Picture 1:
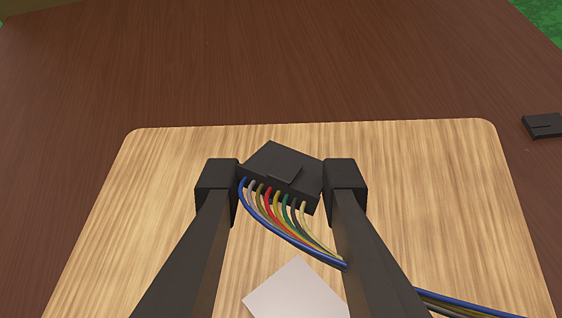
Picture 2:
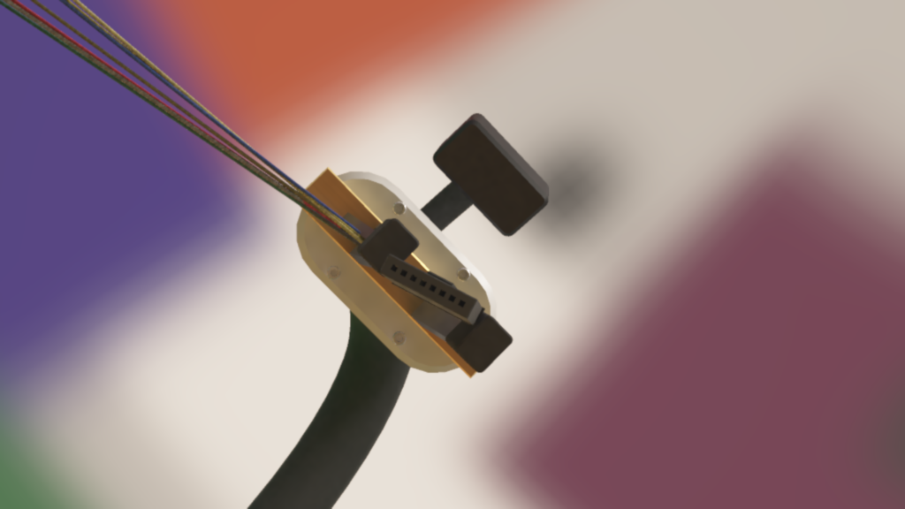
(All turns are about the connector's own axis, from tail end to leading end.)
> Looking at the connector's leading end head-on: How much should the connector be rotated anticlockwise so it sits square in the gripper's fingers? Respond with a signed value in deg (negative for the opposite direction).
-18
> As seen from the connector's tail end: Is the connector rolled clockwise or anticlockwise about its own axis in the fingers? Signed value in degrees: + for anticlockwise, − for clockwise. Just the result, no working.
-18
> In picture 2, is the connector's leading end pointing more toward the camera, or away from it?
toward
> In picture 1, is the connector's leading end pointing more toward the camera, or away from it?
away
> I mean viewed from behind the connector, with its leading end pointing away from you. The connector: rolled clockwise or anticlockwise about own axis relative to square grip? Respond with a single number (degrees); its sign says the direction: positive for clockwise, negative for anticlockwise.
18
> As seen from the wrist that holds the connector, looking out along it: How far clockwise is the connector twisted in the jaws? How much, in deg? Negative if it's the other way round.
18
